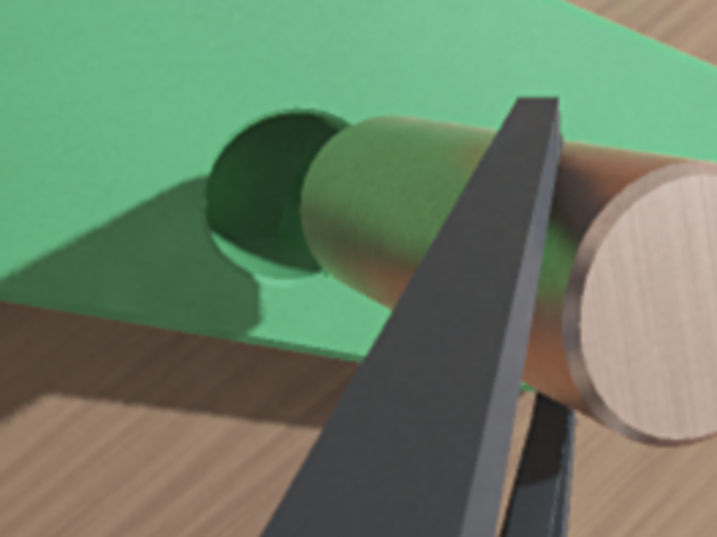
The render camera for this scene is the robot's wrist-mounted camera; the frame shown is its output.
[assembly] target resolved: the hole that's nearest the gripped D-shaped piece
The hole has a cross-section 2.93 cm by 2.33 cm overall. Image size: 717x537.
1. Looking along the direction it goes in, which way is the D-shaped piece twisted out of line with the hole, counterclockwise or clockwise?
It's twisted 29° counterclockwise out of line.
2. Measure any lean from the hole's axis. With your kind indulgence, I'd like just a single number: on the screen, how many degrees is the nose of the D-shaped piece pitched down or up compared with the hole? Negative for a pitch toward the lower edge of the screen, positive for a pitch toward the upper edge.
-8°
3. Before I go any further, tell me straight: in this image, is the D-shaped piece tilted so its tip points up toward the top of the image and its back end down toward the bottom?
No
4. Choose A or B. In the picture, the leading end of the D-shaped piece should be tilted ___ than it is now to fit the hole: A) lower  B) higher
B
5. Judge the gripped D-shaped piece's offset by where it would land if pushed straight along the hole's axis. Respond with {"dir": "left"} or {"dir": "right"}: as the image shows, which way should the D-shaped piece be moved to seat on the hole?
{"dir": "left"}
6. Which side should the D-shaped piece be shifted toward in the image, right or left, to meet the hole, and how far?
Left, 7.1 mm
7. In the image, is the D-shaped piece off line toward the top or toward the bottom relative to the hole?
Toward the top
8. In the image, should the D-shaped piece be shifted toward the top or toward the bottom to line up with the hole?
Toward the bottom
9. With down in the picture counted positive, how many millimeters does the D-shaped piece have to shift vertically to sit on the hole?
4.3 mm
